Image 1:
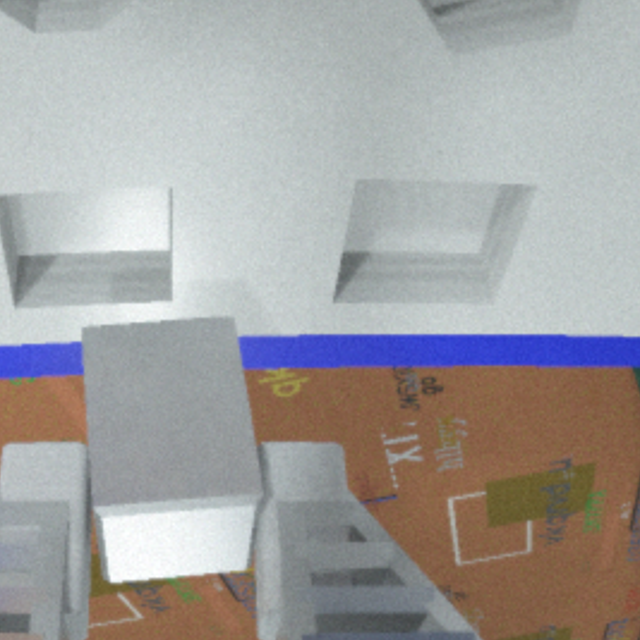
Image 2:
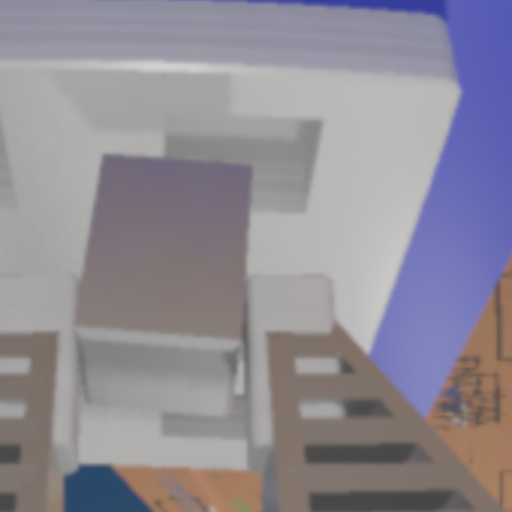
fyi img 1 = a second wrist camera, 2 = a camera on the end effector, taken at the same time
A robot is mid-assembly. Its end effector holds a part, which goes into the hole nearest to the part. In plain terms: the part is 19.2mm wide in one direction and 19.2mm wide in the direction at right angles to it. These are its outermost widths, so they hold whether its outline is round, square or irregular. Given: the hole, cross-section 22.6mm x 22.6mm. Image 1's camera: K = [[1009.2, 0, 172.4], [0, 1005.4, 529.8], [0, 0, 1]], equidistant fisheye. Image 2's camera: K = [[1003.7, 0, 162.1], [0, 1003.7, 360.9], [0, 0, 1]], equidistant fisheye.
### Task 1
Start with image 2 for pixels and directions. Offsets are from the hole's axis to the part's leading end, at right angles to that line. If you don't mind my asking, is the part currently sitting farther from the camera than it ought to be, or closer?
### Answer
closer
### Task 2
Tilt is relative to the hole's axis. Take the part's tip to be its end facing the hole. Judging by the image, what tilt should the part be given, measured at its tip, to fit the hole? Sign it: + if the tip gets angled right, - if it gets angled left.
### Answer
-3°
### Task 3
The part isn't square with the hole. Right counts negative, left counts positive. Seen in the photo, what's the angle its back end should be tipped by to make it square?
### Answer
-3°
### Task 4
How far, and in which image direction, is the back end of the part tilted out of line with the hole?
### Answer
3° to the left
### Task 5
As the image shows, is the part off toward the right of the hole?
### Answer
No
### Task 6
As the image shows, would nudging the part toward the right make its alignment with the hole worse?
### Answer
No
